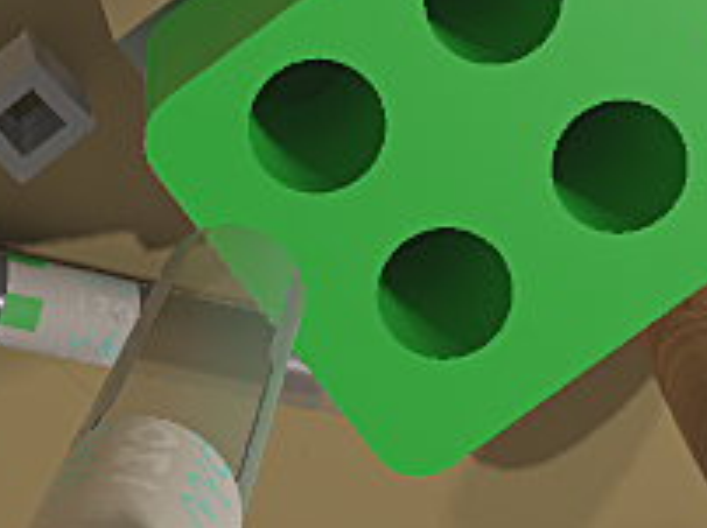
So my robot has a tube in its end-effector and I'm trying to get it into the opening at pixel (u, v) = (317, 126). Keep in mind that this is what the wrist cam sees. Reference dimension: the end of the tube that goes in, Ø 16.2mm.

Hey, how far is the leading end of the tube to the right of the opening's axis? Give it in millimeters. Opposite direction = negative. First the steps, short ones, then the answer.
Tip at (232, 291), opening at (317, 126)
Gap along the axis ≈ 24.6 mm
Pushed straight in, it lands at (224, 221)
Its miss has a component of 110.5 px left
Scale that way ≈ 7.95 px/mm
Offset = 110.5 / 7.95 = 13.9 mm
=> -13.9

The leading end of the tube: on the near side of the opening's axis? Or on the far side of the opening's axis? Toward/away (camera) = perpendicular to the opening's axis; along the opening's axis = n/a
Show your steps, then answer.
Tip at (232, 291), opening at (317, 126)
Gap along the axis ≈ 24.6 mm
Pushed straight in, it lands at (224, 221)
Its miss has a component of 73.5 px to the far side
Scale that way ≈ 7.72 px/mm
Offset = 73.5 / 7.72 = 9.5 mm
=> Far side

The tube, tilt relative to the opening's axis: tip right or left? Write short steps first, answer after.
Tip at (232, 291)
50 mm back along its center line: (147, 506)
If it were straight, that would be at (257, 503)
The difference has a component of 108.7 px left
At about 11.82 px/mm, that's 108.7 / 11.82 = 9.2 mm
Its rear end leans asin(9.2 / 50) = 11° that way, so its tip points right
=> Right

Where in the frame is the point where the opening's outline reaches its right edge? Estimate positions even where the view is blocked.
(384, 111)

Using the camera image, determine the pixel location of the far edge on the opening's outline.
(331, 192)

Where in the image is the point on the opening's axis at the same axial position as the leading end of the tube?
(336, 184)
